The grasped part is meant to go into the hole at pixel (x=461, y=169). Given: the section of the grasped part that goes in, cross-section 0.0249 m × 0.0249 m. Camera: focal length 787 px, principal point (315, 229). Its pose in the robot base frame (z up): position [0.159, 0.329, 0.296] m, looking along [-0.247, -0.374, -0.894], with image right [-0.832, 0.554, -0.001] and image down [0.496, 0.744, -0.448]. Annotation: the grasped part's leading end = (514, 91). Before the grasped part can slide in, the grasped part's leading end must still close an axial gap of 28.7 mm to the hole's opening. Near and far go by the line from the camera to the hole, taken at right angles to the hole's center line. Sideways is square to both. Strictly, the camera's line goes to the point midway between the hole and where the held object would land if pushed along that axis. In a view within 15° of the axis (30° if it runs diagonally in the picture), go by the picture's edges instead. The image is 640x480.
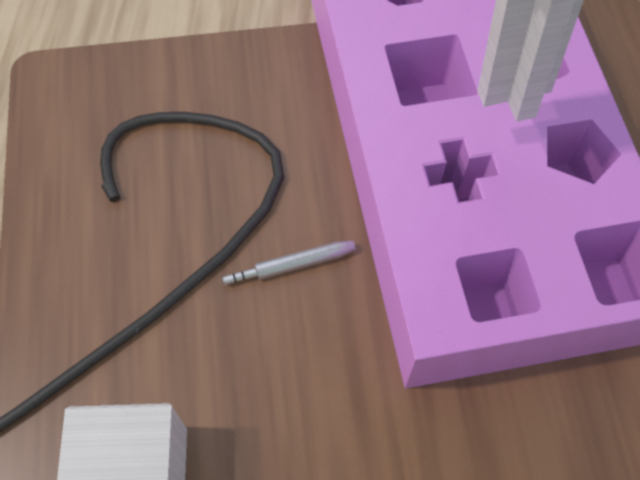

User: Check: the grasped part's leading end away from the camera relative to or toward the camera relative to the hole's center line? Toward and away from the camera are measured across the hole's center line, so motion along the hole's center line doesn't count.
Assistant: Away
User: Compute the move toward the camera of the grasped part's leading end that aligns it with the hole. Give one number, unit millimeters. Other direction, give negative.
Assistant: +19.4
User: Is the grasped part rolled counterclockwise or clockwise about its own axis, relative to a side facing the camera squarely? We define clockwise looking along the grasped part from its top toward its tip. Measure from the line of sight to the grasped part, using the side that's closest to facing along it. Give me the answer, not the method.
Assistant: Counterclockwise
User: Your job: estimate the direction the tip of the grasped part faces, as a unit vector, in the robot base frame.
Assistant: [-0.05, 0.03, -1.00]
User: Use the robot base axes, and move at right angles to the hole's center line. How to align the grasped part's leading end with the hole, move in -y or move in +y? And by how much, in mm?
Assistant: 3.9 mm +y
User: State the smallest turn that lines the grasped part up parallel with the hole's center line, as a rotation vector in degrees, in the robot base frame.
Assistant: [-2, -3, 0]
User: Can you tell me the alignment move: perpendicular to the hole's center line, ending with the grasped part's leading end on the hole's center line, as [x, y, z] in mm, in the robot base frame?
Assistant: [21.0, 3.9, 0.0]
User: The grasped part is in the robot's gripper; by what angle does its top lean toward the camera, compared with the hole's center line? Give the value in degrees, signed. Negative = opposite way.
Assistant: +2
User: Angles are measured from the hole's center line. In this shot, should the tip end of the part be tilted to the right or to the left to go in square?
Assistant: It should be tilted to the left.
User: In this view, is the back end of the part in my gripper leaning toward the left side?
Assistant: Yes
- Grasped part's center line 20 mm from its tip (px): (524, 55)
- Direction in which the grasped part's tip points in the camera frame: [0.06, 0.44, 0.90]
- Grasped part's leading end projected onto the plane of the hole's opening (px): (497, 136)
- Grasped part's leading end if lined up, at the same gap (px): (475, 126)
